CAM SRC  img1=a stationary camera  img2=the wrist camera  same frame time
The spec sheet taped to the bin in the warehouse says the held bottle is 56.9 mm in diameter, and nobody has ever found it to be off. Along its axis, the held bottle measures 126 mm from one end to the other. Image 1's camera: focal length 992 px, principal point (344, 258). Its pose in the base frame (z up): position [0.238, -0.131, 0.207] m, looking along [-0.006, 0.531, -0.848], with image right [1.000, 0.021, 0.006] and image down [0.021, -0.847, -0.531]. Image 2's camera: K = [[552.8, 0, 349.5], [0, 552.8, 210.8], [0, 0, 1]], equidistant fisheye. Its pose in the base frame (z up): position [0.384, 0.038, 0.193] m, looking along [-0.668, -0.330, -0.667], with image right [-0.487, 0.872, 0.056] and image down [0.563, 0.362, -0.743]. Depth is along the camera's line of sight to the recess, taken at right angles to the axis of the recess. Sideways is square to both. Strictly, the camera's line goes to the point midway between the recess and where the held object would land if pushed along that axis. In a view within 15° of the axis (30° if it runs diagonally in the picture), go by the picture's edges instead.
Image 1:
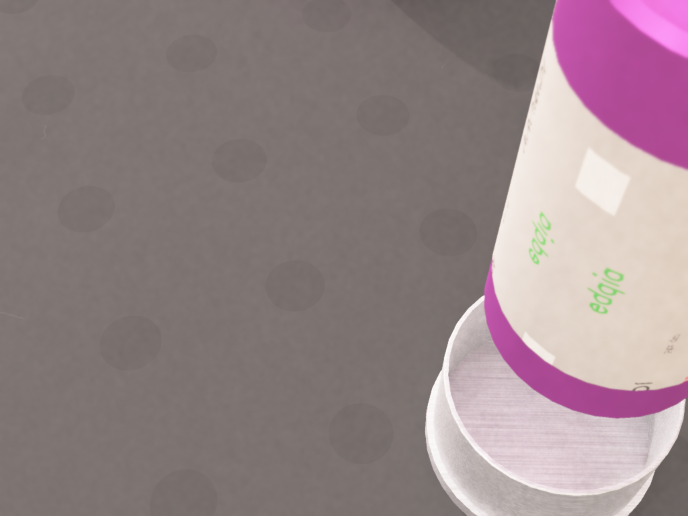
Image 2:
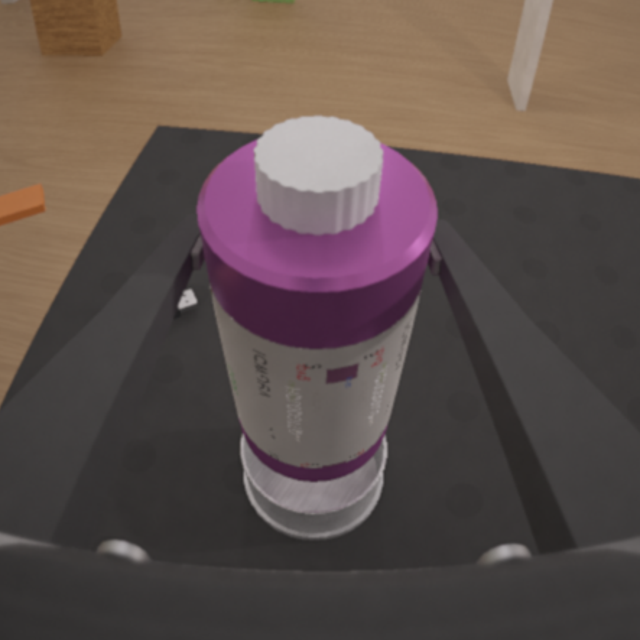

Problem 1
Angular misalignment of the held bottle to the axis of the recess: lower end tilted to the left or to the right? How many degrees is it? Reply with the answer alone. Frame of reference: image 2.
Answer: 0.0 degrees
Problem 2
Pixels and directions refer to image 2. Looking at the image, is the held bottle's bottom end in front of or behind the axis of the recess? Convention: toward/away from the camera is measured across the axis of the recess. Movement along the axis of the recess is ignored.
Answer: In front
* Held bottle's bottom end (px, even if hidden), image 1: (600, 312)
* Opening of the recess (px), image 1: (563, 377)
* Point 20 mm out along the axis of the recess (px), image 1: (579, 344)
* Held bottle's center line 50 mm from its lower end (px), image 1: (656, 191)
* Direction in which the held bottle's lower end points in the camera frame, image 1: [-0.01, 0.53, 0.85]
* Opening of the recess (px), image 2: (313, 445)
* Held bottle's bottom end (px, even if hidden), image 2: (313, 416)
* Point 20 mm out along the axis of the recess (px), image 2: (313, 426)
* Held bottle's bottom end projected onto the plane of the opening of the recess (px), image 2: (313, 450)
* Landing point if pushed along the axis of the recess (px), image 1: (571, 373)
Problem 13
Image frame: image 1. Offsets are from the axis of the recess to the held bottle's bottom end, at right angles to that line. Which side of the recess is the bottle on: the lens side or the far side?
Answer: the far side
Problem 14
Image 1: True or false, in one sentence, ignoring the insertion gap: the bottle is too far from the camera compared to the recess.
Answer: True, it is too far from the camera.
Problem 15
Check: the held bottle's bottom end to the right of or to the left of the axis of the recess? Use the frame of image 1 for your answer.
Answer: Right
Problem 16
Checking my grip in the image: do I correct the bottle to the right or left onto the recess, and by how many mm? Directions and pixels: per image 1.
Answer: Left, 1.4 mm
